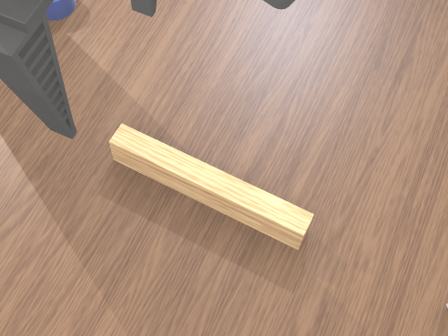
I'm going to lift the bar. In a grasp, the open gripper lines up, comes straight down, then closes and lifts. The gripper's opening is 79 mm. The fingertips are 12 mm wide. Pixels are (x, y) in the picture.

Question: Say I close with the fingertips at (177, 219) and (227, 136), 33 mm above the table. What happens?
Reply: The fingers miss it, and close on air.
